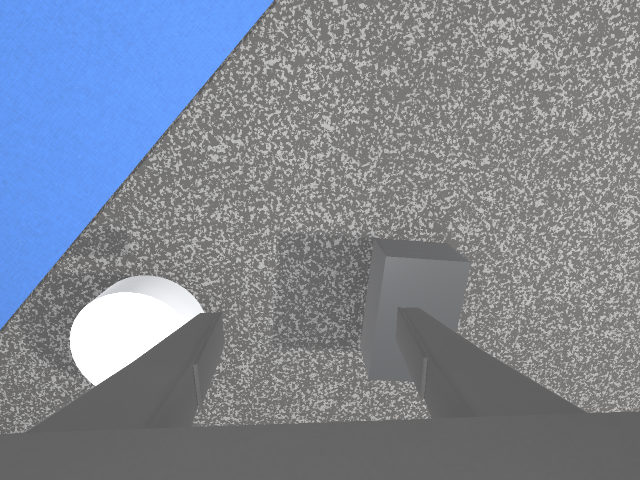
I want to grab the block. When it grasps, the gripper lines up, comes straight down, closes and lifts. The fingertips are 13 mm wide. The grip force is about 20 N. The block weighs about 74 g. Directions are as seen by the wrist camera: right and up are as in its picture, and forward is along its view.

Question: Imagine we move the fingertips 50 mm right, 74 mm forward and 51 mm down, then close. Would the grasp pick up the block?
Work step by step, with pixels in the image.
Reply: Open fingertips: [350, 388] and [459, 385]
Their height above the table: 20 mm
Way in: clear.
Between the pads: nothing. They close 3 mm to the side of it.
Answer: No

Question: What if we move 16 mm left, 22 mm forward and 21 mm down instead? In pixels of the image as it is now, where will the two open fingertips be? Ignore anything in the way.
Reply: [197, 366] and [345, 362]

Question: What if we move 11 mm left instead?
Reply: [190, 328] and [364, 323]
